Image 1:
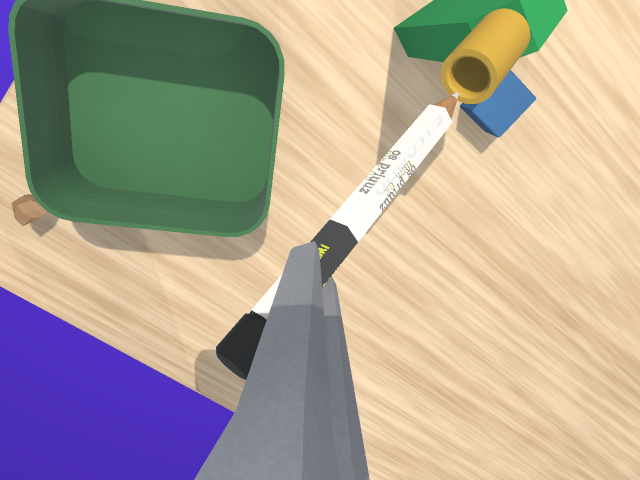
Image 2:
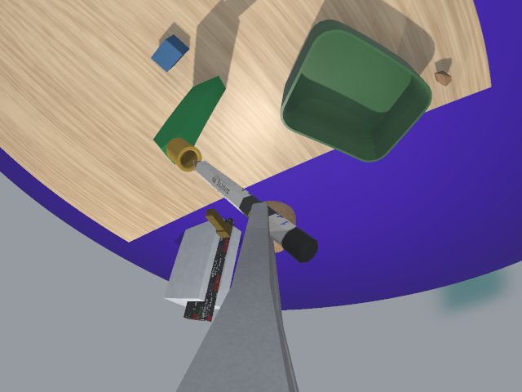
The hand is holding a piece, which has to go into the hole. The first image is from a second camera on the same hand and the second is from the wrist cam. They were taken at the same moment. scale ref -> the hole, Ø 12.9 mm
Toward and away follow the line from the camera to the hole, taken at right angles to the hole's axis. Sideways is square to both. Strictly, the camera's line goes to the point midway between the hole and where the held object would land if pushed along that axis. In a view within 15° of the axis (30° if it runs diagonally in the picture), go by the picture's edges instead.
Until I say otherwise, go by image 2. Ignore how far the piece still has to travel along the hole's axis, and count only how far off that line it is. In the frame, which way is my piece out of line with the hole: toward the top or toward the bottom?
top
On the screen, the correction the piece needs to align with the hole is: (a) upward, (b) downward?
(b) downward
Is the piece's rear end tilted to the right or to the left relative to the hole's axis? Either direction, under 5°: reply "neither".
neither
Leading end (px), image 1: (457, 94)
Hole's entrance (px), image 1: (467, 77)
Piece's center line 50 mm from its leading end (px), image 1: (375, 192)
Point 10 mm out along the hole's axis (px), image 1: (454, 93)
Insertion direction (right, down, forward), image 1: [0.57, -0.67, 0.48]
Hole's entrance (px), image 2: (189, 159)
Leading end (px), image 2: (193, 161)
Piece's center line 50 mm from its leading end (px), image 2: (229, 190)
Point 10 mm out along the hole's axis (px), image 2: (194, 163)
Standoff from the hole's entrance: 8.1 mm
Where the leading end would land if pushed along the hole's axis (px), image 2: (189, 157)
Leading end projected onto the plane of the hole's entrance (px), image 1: (467, 81)
